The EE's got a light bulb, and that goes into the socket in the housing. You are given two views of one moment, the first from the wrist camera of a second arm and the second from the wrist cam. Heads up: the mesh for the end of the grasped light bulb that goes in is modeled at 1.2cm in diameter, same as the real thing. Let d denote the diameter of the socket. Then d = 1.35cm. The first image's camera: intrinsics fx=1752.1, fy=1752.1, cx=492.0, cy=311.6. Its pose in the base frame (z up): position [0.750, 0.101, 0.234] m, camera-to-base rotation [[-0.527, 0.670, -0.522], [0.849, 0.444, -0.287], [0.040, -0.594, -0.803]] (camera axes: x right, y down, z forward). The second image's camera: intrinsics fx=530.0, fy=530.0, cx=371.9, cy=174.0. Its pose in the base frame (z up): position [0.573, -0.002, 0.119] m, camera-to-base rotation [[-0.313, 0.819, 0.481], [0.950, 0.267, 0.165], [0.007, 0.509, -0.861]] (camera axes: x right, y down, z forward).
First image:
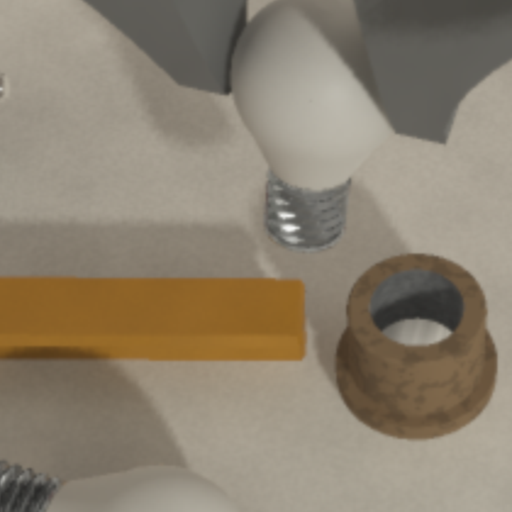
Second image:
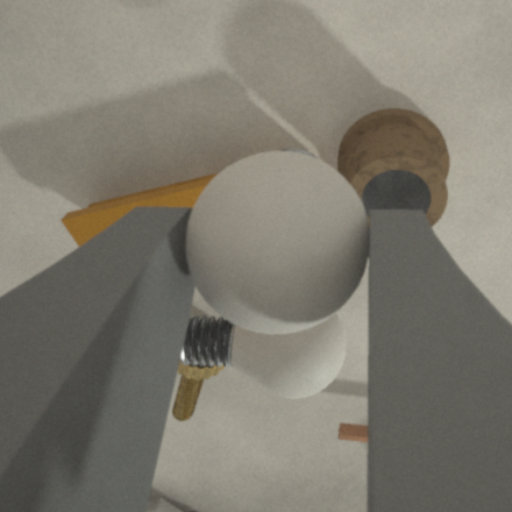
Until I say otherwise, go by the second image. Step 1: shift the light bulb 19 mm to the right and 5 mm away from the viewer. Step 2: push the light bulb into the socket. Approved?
No. Swing the light bulb's rear end 3 degrees to the left and 13 degrees away from the viewer, pivoting on its leading end. Then make that move, and guide it straight in.
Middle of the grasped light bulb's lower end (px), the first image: (303, 228)
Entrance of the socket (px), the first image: (417, 307)
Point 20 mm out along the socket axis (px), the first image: (417, 217)
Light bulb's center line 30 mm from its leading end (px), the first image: (322, 55)
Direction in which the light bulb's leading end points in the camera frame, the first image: [-0.16, 0.73, 0.66]
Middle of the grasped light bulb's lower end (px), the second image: (293, 178)
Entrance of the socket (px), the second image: (396, 199)
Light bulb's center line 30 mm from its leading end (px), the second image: (278, 252)
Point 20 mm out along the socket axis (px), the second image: (402, 268)
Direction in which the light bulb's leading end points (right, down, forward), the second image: [-0.07, -0.31, 0.95]
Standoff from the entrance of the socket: 3 mm
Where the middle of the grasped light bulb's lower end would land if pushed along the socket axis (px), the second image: (296, 169)
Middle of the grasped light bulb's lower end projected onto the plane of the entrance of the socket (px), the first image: (304, 243)
